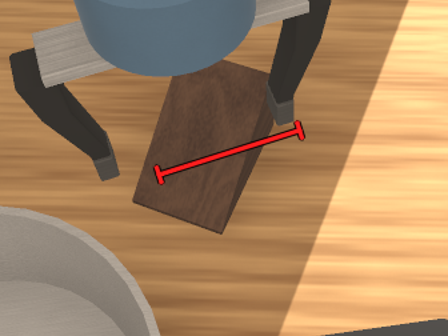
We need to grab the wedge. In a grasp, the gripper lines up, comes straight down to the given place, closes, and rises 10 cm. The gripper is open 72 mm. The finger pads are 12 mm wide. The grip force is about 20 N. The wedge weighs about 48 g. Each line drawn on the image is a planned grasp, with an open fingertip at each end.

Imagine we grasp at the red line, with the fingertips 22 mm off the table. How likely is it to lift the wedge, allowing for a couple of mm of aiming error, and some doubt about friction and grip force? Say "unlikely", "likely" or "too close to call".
unlikely
